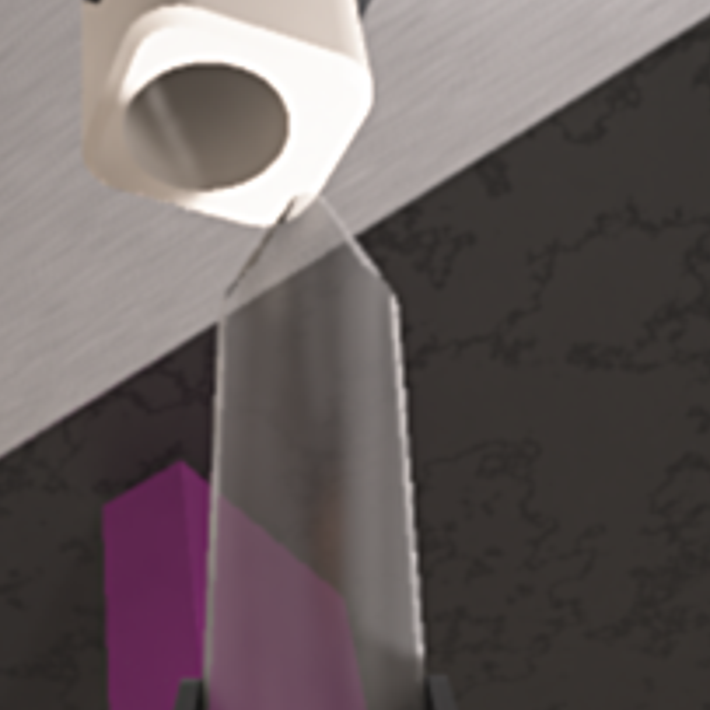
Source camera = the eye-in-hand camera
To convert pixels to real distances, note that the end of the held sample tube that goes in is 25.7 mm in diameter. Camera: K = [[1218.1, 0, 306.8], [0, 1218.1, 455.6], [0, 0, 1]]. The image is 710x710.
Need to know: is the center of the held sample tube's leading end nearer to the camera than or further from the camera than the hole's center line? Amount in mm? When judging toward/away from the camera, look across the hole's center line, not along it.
7.6 mm further

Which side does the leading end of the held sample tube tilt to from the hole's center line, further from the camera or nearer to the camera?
further

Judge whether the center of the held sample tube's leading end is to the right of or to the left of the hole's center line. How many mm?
14.1 mm right

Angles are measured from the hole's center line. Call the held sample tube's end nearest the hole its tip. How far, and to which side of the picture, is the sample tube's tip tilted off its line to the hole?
5.0° to the right
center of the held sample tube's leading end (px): (306, 208)
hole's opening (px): (207, 130)
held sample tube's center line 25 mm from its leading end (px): (308, 326)
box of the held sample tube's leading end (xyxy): [286, 192, 327, 223]
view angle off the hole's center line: 41.3 deg
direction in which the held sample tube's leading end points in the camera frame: [-0.01, -0.80, 0.60]
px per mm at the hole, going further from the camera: 5.0
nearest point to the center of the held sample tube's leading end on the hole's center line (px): (211, 182)
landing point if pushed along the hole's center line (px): (299, 157)
